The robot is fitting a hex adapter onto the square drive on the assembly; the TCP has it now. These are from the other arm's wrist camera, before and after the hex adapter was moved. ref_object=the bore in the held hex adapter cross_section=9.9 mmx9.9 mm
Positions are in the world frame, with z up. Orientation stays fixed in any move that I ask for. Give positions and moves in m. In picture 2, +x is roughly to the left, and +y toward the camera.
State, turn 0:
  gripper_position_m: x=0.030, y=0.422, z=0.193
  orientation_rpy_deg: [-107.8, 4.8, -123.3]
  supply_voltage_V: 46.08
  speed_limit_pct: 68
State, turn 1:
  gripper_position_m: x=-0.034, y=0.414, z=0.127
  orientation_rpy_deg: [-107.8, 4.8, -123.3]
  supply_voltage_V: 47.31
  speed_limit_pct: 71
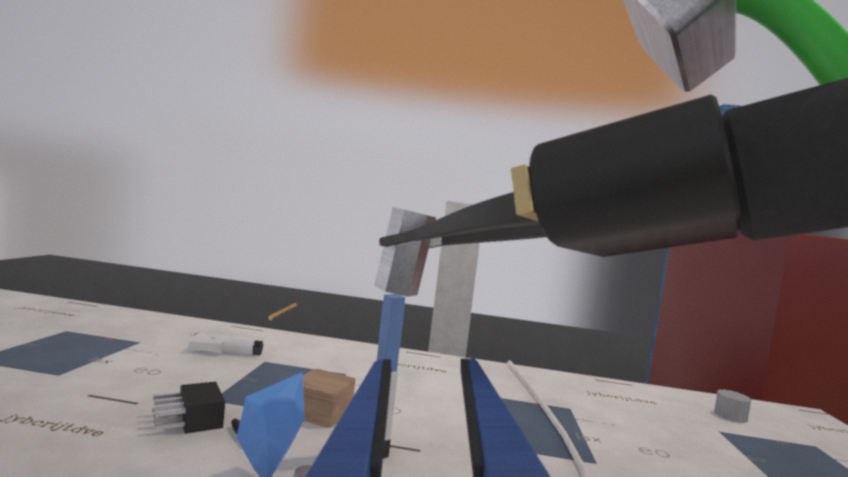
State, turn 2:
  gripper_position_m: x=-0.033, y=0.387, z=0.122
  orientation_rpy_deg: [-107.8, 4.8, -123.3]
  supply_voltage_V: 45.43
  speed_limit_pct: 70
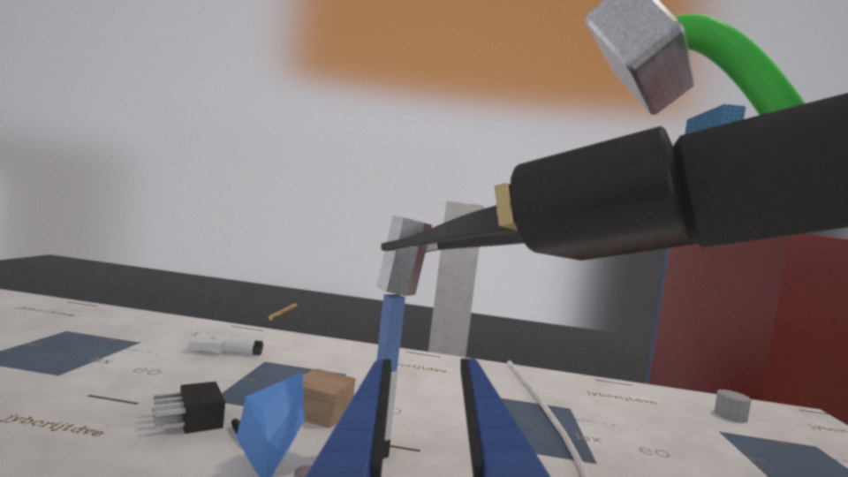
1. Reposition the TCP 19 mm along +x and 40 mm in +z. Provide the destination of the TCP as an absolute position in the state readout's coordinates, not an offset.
x=-0.014, y=0.387, z=0.162
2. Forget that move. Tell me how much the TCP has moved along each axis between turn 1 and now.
x=0.001, y=-0.027, z=-0.005
